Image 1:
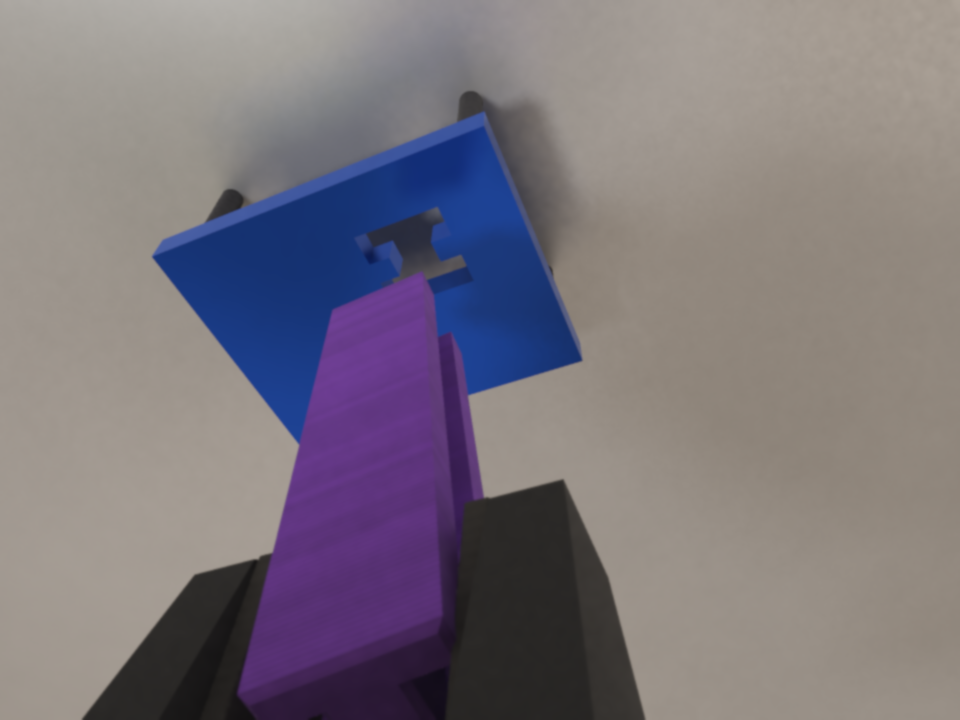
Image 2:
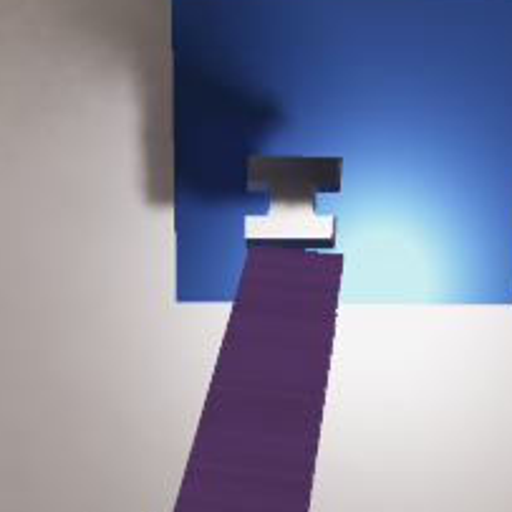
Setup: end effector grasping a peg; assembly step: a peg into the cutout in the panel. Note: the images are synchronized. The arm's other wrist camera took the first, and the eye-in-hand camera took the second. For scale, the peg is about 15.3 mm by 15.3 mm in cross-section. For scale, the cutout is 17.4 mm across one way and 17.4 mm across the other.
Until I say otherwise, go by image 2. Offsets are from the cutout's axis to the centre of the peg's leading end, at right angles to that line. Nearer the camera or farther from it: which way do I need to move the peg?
Nearer the camera.
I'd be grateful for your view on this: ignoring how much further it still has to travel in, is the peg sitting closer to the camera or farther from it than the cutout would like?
farther
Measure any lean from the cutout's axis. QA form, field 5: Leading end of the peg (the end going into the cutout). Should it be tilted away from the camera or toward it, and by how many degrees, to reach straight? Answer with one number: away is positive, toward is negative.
7.7°
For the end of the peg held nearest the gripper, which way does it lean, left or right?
left
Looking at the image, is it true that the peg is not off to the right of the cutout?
Yes
